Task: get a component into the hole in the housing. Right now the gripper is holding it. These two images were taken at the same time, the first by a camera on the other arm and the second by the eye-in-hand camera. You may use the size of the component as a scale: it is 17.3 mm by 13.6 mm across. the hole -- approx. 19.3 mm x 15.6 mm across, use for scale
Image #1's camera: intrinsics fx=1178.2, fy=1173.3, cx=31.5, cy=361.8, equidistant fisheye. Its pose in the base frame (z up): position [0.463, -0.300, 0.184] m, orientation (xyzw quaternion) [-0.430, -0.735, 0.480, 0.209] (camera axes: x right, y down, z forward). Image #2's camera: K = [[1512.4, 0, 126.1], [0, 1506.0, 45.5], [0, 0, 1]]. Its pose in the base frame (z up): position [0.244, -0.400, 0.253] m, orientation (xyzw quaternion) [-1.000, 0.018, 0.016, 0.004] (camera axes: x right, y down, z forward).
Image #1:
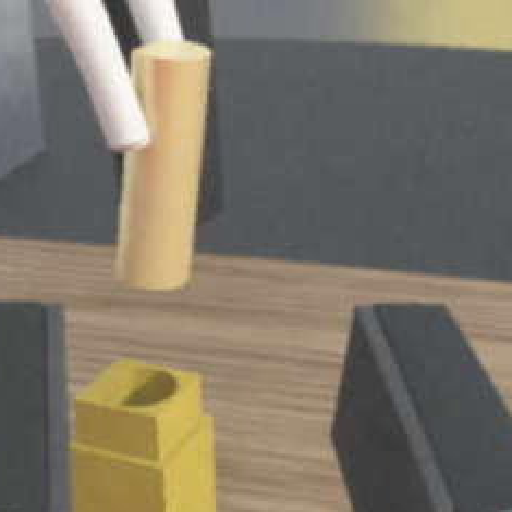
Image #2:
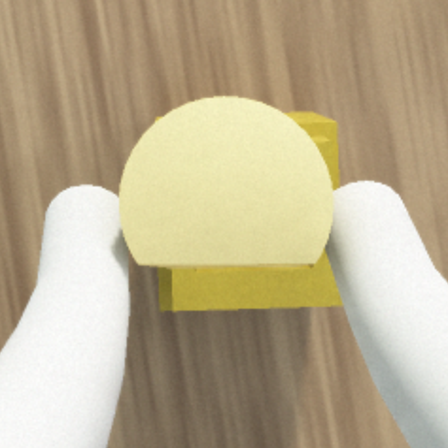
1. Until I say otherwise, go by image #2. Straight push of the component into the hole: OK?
Not yet. Tilt the component's tail end 2° right and 8° down in the image, pivoting on its leading end. Shift the component 3.9 mm right and 3.4 mm down in the image. Then slide it straight in.
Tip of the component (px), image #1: (150, 272)
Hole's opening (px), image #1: (137, 386)
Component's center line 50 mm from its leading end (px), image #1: (169, 58)
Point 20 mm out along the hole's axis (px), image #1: (131, 309)
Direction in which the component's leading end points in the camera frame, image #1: [-0.04, 0.87, 0.50]
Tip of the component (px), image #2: (230, 224)
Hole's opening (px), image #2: (252, 226)
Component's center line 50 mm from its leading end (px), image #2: (225, 203)
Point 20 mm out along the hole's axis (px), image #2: (260, 245)
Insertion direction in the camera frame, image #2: [0.03, 0.01, 1.00]
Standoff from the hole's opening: 28.1 mm
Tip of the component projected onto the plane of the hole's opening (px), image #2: (223, 200)
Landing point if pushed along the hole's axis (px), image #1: (157, 382)
